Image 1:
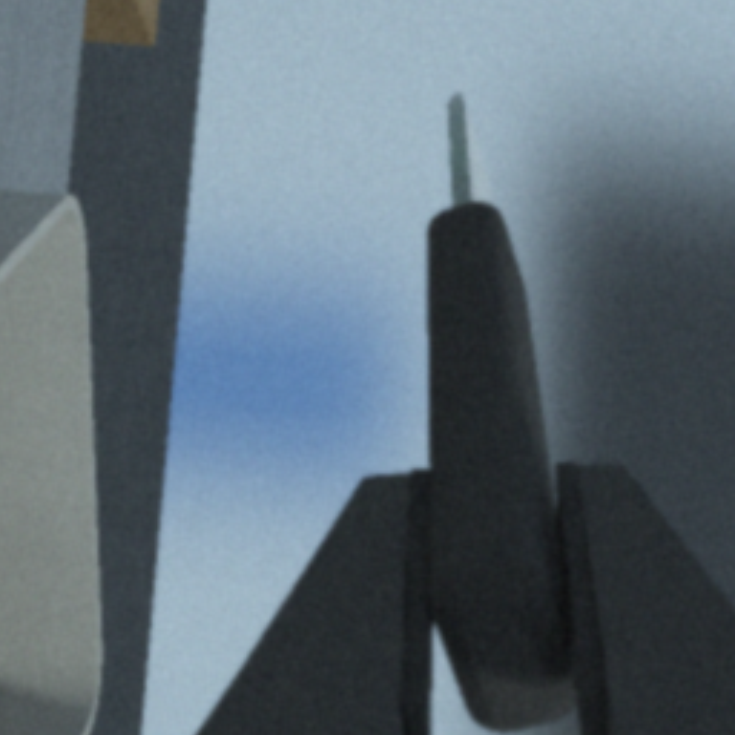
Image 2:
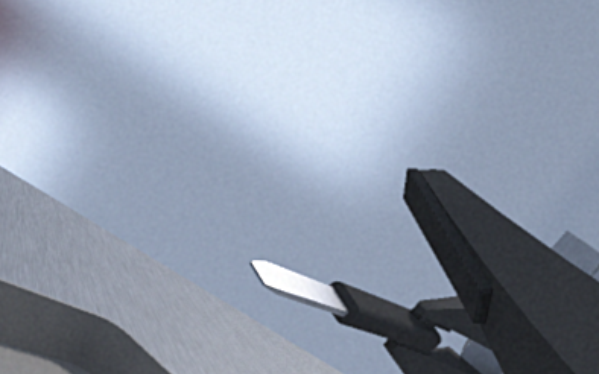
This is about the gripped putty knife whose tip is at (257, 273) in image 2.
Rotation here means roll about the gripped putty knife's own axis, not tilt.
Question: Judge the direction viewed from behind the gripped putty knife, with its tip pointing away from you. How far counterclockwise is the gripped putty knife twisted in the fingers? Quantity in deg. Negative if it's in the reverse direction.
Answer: 14
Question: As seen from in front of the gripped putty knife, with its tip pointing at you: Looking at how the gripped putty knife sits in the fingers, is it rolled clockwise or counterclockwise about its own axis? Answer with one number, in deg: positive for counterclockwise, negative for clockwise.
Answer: -14
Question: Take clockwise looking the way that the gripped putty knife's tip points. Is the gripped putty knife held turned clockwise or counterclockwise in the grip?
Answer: counterclockwise
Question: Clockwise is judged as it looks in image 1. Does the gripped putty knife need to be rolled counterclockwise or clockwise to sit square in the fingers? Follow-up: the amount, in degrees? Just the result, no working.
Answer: 14° clockwise
